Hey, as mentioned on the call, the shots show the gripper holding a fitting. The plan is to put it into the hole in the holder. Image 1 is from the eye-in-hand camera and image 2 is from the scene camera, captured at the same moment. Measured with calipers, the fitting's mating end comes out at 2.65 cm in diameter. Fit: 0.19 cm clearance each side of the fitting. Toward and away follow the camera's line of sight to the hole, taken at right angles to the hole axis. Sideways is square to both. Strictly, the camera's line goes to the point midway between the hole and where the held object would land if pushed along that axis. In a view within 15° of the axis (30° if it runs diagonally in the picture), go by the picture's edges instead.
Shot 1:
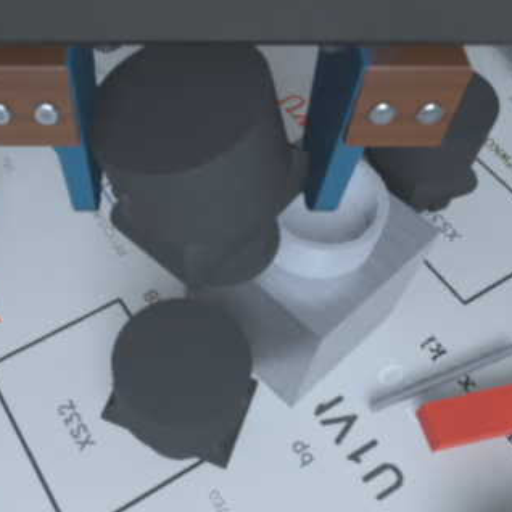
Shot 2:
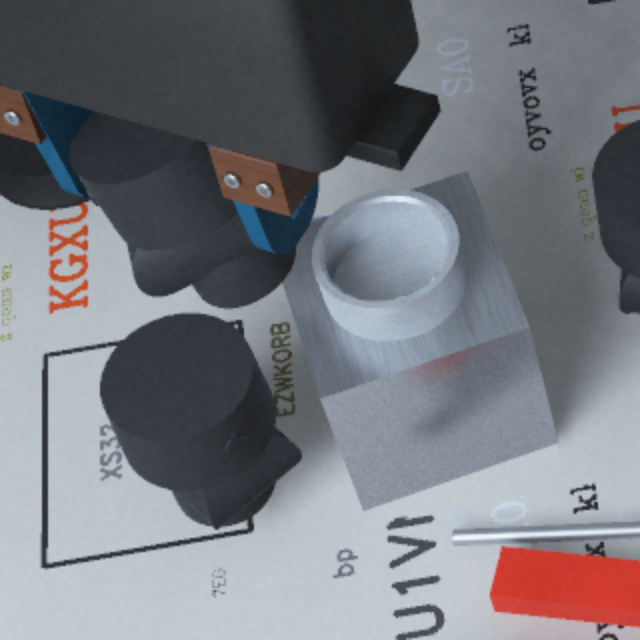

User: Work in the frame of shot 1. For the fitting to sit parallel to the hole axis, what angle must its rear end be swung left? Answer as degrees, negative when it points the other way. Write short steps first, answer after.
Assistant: Tip at (230, 244)
50 mm back along its center line: (176, 103)
If it were straight, that would be at (250, 97)
The difference has a component of 70.8 px left
At about 5.1 px/mm, that's 70.8 / 5.1 = 13.9 mm
Its rear end leans asin(13.9 / 50) = 16° that way, so its tip points right
Answer: -16

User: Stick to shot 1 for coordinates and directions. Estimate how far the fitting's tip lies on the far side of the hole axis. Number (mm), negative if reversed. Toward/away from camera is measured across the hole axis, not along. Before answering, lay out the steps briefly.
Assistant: Shot 1: tip at (230, 244), hole at (323, 196)
Shot 2: tip at (248, 268), hole at (385, 247)
Let g be the gap along the axis, d the offset away from shot 1's camera, and s the offset to the right in shot 1
s ≈ -21.2 mm
In shot 1 it looks -18.2 mm out along the axis: 0.65 g + 0.76 d + 0.07 s = -18.2
In shot 2 it looks -32.8 mm across the axis (right is positive): 0.83 d + 0.56 s = -32.8
Solving: g = 3.8 mm, d = -25.2 mm
Answer: -25.2

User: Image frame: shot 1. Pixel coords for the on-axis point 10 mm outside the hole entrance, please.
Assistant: (331, 172)

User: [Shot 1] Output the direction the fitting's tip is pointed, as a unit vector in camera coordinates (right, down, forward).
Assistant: [0.28, 0.48, 0.83]

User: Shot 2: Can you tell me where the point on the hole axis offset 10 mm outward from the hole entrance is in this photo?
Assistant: (377, 222)

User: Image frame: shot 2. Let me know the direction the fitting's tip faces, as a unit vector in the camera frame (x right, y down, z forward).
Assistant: [0.33, 0.64, 0.69]

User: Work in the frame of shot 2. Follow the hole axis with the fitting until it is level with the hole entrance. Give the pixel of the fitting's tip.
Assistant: (252, 277)

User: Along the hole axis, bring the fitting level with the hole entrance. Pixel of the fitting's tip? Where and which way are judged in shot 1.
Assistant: (229, 252)

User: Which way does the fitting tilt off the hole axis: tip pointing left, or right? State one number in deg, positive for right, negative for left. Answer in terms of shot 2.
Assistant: 12

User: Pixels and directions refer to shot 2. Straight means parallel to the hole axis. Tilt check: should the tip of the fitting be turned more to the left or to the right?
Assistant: left
